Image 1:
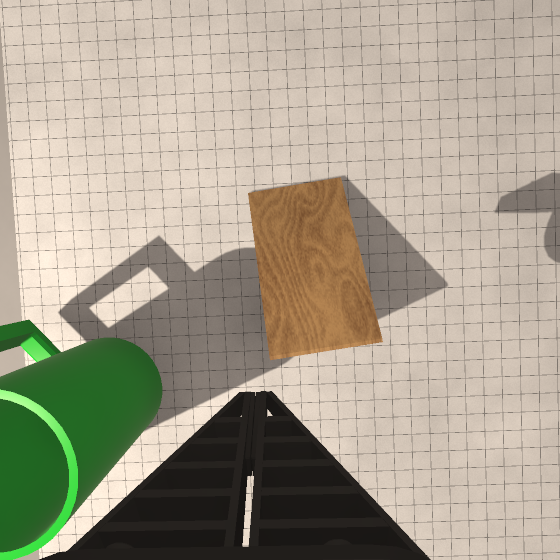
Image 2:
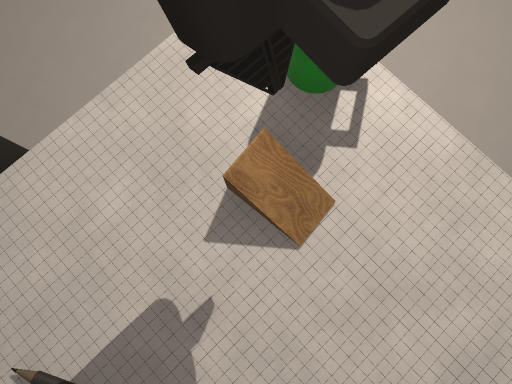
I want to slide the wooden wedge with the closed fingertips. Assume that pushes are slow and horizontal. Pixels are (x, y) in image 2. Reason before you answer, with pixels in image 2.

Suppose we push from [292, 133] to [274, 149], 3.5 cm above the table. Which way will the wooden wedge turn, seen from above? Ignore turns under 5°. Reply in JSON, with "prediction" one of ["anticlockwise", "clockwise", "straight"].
Center of mass: [270, 182]
Looking along the push, its line passes 1.8 cm right of the center of mass.
Pushing on the right turns it counterclockwise.
Answer: {"prediction": "anticlockwise"}
